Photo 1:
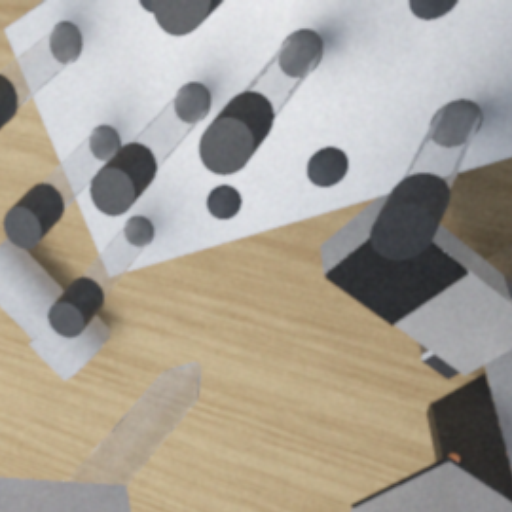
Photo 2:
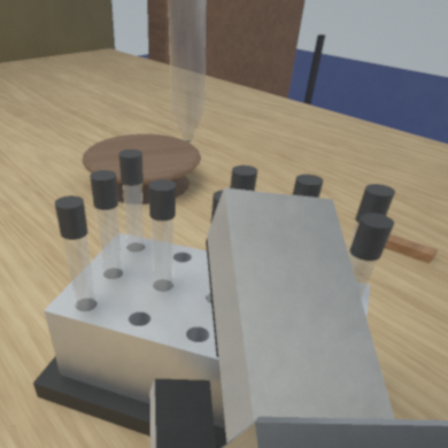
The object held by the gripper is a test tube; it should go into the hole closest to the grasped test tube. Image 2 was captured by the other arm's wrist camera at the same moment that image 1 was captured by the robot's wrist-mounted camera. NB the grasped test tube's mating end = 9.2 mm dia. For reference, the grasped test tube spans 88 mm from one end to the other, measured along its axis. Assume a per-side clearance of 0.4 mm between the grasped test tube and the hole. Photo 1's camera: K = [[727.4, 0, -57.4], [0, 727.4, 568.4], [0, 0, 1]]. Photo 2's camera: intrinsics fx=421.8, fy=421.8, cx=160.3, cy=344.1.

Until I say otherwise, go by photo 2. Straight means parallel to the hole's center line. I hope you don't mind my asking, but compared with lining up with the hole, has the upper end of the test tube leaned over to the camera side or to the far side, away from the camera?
Far side

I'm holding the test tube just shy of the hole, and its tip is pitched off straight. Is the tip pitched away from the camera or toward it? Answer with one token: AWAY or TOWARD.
TOWARD

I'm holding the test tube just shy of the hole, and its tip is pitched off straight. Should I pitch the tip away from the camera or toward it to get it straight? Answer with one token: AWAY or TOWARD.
AWAY

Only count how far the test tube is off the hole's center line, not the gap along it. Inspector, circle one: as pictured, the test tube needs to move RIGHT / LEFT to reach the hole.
Right

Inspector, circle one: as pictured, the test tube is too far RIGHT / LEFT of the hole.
Left

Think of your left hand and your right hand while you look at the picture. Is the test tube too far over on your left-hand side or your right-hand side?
It's too far over on the left-hand side.

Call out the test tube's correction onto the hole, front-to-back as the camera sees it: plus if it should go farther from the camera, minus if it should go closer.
+3 mm

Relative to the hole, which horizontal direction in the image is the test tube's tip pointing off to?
Right

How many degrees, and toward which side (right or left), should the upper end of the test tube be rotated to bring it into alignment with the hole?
3° to the right

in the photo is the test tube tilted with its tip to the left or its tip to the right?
right
